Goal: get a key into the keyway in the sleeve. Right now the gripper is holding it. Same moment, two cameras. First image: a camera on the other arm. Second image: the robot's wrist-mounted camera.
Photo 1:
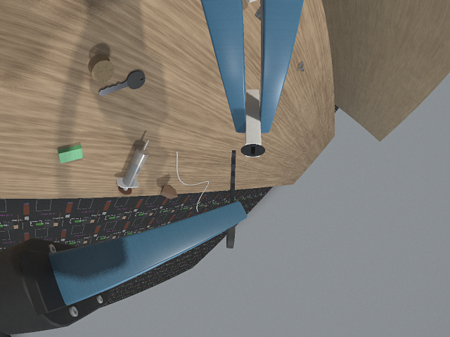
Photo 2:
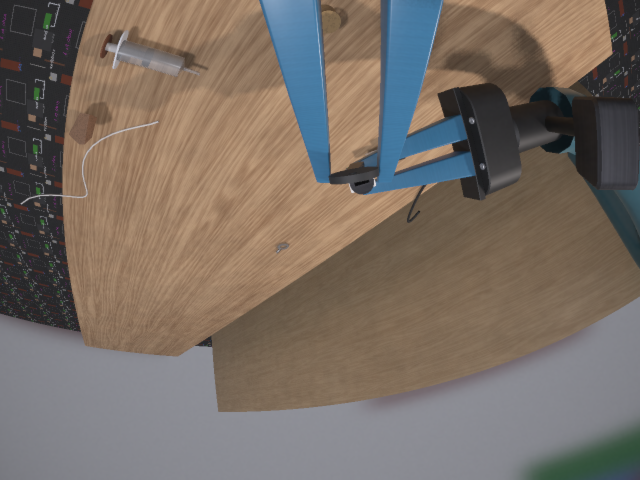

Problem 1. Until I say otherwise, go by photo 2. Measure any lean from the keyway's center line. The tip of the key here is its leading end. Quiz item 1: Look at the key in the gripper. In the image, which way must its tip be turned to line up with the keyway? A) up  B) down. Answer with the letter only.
B
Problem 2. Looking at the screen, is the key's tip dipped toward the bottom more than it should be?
No
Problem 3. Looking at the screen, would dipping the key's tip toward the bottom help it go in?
Yes
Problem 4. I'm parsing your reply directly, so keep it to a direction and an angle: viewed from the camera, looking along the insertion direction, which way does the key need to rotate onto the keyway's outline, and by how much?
counterclockwise 7°
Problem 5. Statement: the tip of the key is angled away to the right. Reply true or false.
true
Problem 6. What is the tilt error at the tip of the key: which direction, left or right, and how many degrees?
Right, 5°
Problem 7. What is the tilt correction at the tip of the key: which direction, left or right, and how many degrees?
Left, 5°
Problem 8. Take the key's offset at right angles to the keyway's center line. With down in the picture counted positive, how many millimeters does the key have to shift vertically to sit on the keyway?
11.1 mm
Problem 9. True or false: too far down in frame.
False
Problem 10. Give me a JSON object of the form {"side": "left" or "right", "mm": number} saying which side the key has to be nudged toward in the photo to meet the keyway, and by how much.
{"side": "right", "mm": 2.5}
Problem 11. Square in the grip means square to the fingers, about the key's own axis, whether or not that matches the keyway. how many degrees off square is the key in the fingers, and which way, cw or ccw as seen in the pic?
10° ccw
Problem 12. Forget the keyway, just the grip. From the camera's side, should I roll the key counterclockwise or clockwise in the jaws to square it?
clockwise
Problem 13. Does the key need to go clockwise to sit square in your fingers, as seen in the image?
Yes
